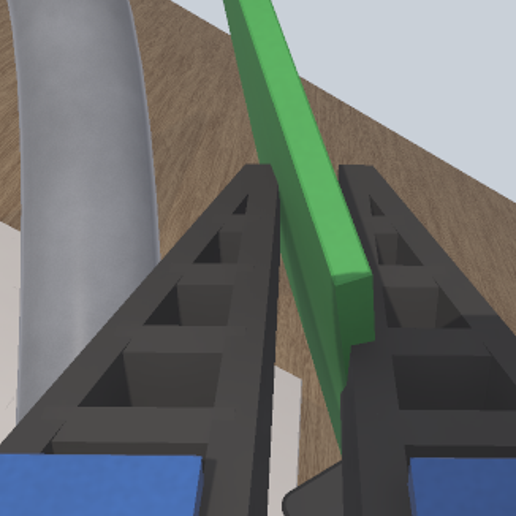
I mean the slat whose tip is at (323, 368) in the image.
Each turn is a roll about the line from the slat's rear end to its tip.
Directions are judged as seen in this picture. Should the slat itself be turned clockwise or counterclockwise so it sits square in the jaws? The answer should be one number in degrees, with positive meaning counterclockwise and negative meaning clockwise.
-17
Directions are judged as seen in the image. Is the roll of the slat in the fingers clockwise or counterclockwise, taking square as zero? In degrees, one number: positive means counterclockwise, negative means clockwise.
17
